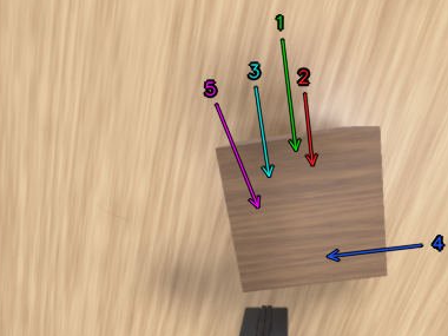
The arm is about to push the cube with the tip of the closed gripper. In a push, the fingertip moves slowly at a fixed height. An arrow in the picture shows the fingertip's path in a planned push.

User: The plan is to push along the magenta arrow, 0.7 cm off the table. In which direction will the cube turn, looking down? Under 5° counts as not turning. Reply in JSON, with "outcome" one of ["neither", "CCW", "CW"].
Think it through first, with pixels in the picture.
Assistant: The push goes from [216, 104] to [257, 207].
In the picture, it goes mostly down.
The center of mass is at [302, 196]. Projected to the push's height, it's at [299, 187].
The push's line passes left of the center of mass.
Pushing down, left of the center of mass, turns it counterclockwise.
Answer: {"outcome": "CCW"}
